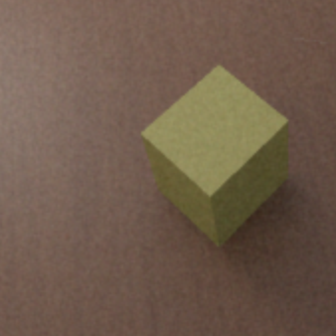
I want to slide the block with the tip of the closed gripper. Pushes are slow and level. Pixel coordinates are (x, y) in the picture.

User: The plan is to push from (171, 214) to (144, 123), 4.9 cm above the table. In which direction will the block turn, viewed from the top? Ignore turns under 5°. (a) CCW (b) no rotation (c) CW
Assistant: c
